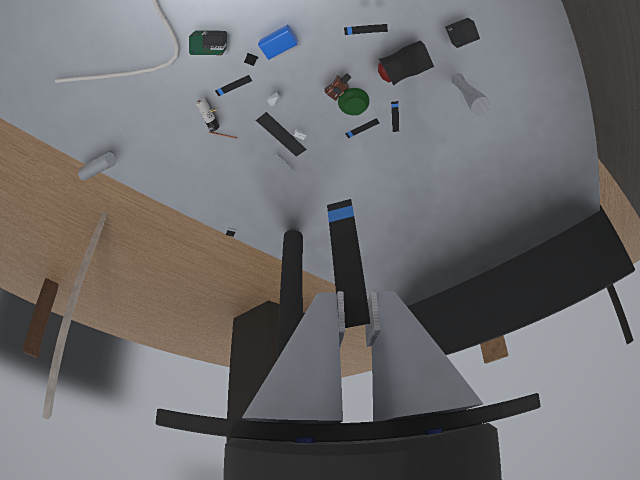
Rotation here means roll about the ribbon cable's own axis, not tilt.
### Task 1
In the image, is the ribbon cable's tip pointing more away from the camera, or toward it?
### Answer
Away

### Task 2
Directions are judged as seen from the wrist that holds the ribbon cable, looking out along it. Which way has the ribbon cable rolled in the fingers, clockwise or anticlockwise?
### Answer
Anticlockwise
